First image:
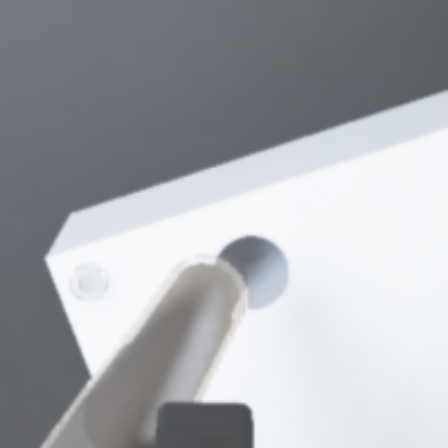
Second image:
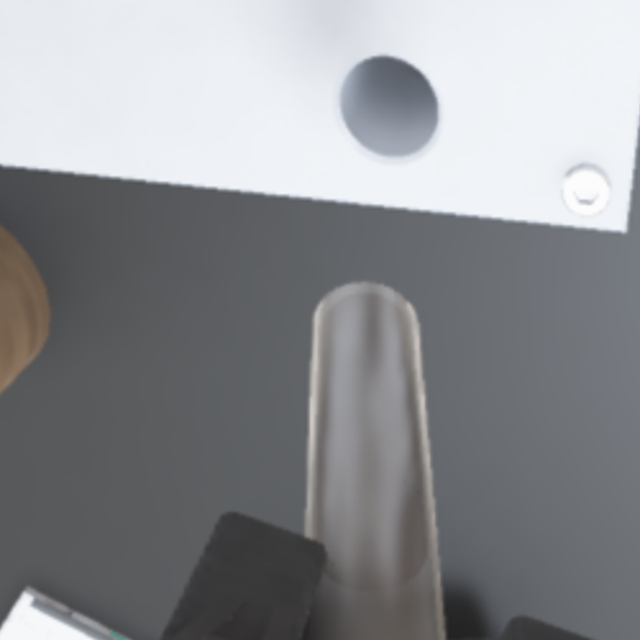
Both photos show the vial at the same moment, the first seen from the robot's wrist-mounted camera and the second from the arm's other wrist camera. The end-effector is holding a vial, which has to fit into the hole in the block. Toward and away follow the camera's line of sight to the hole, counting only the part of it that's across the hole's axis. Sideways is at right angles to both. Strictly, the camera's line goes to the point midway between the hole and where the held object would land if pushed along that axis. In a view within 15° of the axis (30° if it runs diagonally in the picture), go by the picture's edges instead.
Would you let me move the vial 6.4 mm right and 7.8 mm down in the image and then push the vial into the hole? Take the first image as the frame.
Not yet. Tilt the vial's back end 11° right and 3° up in the image, pivoting on its tip. Then make that move, and slide it straight in.
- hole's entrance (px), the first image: (251, 274)
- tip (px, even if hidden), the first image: (207, 293)
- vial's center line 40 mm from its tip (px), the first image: (121, 435)
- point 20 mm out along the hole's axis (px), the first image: (254, 313)
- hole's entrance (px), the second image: (388, 110)
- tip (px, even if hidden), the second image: (365, 325)
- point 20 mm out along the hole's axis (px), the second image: (357, 175)
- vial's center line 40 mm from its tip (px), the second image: (372, 570)
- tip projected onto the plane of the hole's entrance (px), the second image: (418, 187)
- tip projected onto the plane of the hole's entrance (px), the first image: (211, 226)

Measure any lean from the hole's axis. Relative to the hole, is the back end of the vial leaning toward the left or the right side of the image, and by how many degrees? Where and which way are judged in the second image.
Toward the right side, 11 degrees

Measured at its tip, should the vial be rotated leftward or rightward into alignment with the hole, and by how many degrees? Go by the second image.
Rightward, 11°
